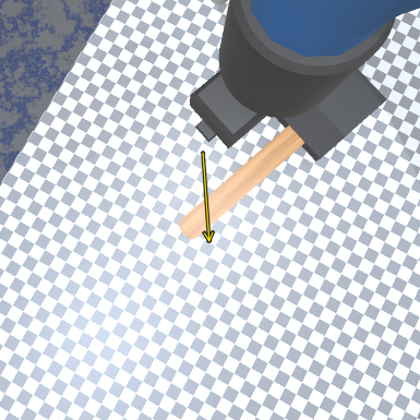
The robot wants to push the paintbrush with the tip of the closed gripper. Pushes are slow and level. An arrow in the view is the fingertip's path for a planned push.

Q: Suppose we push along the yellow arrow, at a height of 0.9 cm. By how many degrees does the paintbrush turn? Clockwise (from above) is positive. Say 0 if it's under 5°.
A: -13
